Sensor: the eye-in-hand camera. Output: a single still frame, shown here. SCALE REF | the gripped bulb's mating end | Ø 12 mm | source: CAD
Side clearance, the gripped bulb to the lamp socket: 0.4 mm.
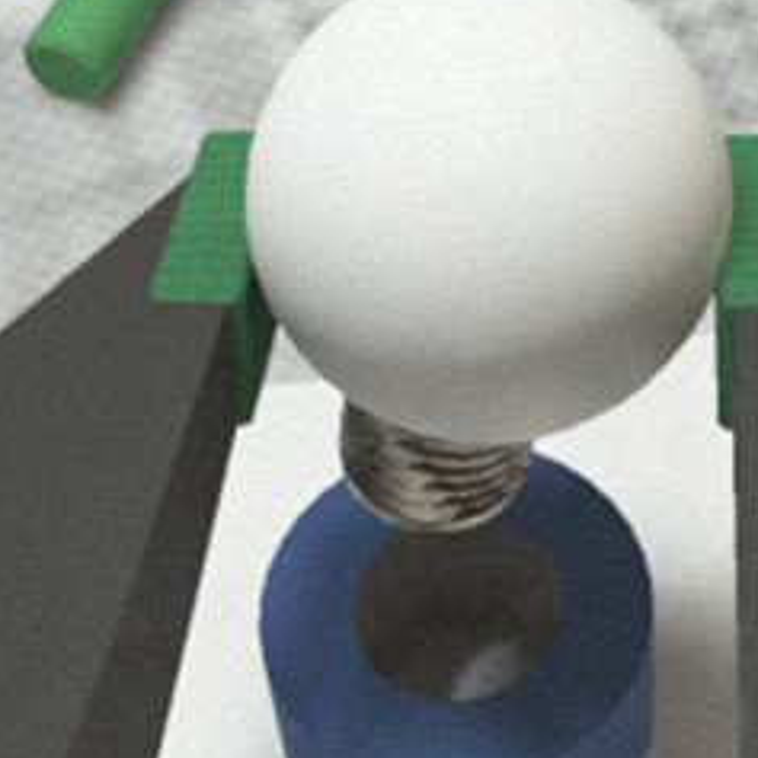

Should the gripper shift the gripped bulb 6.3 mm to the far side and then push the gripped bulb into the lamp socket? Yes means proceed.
No. That move goes the wrong way. Tilt the gripped bulb's top 9.7° left and 5.7° to the far side, pivoting on its bottom. Move the gripped bulb 6.3 mm to the near side. Then push it straight in.

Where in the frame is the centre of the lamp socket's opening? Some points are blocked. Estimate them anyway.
(456, 605)

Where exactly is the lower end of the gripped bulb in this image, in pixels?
(432, 450)

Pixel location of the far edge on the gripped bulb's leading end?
(424, 368)

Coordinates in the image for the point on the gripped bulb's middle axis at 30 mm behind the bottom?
(498, 166)

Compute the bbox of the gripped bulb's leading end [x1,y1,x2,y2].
[337, 369, 526, 535]

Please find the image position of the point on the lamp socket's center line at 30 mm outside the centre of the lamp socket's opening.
(422, 311)

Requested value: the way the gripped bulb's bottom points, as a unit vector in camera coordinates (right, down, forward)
[-0.17, 0.60, 0.78]

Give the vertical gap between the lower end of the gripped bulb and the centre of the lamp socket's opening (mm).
7.6 mm

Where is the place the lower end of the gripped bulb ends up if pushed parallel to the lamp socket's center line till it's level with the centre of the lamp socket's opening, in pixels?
(440, 518)

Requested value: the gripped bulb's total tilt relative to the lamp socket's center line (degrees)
11.3°
